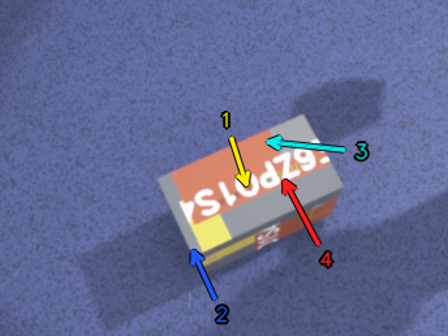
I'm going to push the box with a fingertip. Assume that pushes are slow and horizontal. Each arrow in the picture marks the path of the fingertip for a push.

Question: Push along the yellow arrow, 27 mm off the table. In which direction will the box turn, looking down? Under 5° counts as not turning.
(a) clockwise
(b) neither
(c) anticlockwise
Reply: b
